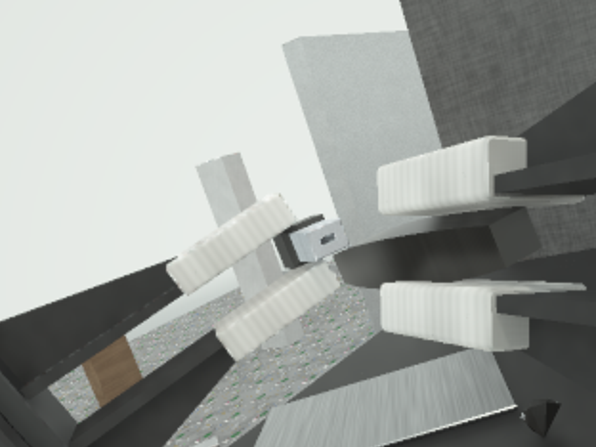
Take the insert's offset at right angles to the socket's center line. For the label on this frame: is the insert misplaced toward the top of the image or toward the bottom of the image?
Bottom
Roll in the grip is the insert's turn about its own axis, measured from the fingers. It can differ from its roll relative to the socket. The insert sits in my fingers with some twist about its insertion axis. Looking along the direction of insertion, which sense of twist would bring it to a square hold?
Clockwise
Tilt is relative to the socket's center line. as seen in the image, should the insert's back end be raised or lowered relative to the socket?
it should be lowered.
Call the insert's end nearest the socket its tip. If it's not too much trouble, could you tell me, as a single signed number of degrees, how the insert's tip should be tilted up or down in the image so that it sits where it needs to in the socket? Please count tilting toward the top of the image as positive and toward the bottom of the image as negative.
+3°
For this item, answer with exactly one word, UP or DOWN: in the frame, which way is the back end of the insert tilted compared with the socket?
UP
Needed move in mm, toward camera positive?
0.8 mm
